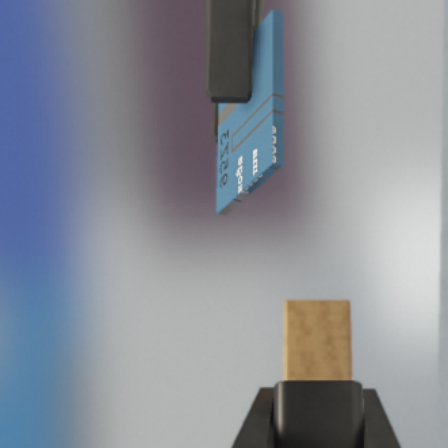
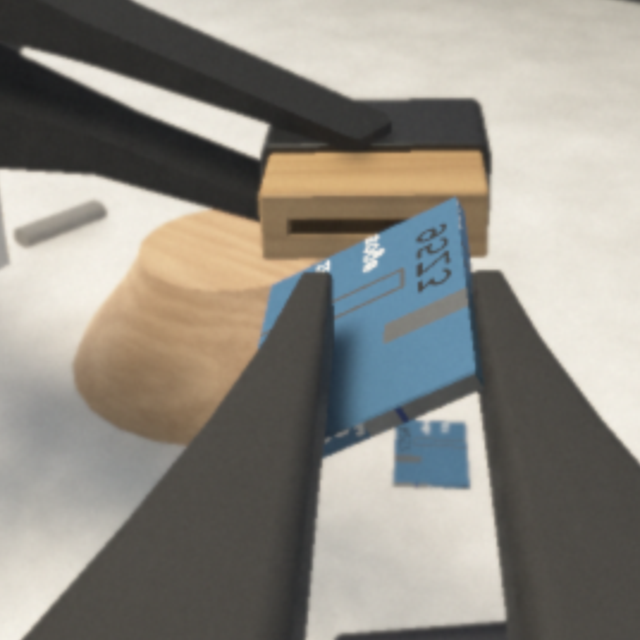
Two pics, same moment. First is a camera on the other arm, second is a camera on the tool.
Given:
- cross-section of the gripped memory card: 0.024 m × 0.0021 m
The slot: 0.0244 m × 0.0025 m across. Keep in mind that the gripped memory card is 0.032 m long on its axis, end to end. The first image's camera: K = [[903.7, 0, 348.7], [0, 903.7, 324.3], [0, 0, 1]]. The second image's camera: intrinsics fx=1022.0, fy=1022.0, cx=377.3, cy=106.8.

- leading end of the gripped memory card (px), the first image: x=248, y=191
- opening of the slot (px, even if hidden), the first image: x=313, y=329
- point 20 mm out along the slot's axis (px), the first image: x=312, y=226
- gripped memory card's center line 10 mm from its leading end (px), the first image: x=248, y=143
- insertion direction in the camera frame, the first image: [0.02, 0.95, -0.31]
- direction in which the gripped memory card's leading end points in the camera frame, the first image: [0.03, 0.95, -0.31]
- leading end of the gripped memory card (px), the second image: x=366, y=248
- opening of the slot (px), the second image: x=374, y=227
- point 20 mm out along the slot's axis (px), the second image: x=371, y=304
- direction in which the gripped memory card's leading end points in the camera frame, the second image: [0.02, -0.37, 0.93]
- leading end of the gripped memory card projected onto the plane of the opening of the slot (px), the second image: x=371, y=150
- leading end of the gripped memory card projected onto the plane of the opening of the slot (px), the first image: x=246, y=329
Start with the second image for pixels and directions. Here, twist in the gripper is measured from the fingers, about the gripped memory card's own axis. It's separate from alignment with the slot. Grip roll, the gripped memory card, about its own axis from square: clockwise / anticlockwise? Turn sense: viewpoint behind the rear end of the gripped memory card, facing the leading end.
anticlockwise
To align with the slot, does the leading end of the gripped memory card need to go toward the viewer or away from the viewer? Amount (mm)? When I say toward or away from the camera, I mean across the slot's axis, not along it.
11.9 mm away
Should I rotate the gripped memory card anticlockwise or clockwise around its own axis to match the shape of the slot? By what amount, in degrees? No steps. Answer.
28° clockwise
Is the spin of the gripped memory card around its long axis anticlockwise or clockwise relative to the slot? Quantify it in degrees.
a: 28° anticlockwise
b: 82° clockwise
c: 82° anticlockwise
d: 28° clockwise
a
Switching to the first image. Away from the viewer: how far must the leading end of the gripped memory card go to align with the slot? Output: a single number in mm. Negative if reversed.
0.1
